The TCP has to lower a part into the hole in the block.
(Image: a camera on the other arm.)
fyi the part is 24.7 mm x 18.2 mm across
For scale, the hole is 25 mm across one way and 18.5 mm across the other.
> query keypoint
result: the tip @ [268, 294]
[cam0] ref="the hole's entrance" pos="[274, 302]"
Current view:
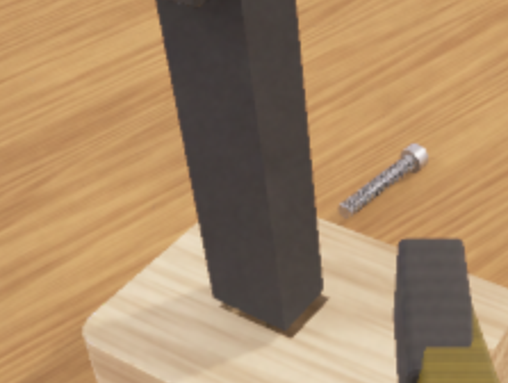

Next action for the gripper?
Shift the part 1.3 mm right. Then slide it straight in.
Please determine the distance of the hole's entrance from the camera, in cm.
30.4 cm
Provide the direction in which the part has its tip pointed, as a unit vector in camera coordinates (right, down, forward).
[0.08, 0.73, 0.68]
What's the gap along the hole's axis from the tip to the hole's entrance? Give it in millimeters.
3.0 mm
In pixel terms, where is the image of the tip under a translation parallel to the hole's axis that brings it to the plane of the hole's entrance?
[269, 302]
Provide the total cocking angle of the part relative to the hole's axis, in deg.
2°
